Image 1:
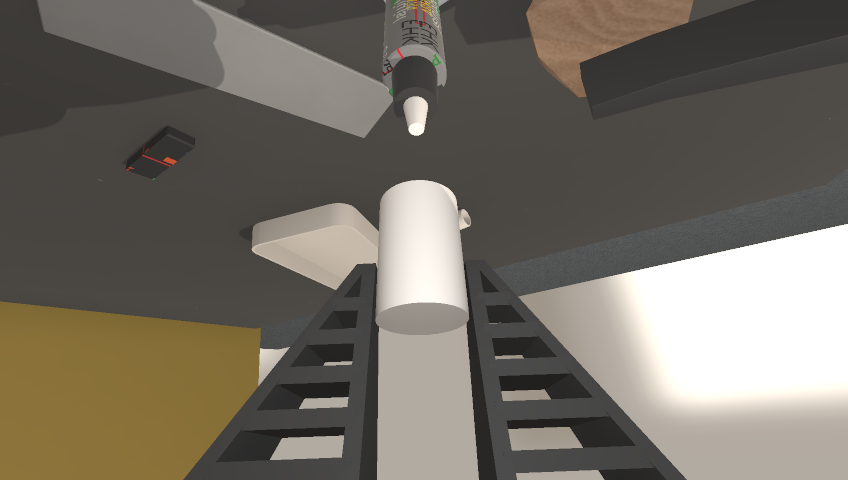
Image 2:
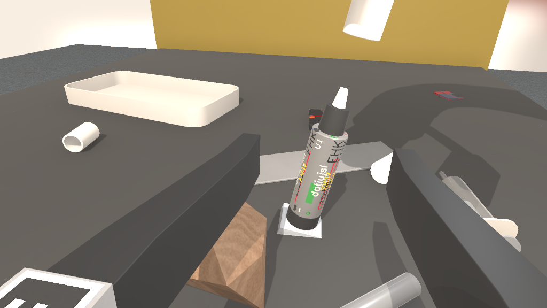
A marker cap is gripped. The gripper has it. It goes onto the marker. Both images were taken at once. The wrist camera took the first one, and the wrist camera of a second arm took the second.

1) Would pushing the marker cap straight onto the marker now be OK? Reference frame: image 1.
Yes. It's lined up and straight, so guide it straight on.
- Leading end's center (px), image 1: [418, 205]
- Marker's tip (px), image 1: [416, 129]
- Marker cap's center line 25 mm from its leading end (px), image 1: [421, 303]
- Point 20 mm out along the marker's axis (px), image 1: [418, 183]
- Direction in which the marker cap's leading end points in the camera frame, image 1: [-0.03, -0.84, 0.54]
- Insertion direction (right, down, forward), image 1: [-0.03, -0.84, 0.54]
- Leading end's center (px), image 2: [360, 36]
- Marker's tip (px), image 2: [344, 88]
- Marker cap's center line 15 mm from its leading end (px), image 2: [371, 2]
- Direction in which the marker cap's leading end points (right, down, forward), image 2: [-0.21, 0.86, 0.46]
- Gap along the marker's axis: 0.0266 m
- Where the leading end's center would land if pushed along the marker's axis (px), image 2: [343, 88]
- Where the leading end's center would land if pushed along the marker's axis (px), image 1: [415, 130]
